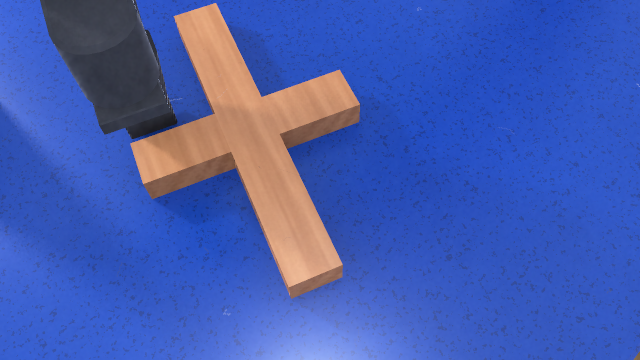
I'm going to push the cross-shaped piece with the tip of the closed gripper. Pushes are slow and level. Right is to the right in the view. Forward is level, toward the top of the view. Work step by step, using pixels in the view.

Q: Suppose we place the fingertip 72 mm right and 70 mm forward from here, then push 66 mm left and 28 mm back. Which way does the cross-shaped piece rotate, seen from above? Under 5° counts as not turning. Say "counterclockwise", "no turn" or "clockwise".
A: Center of mass: [248, 132]
Path: [305, 7] to [174, 50]
Looking along the push, its line passes 64 mm right of the center of mass.
Pushing on the right turns it counterclockwise.
Answer: counterclockwise
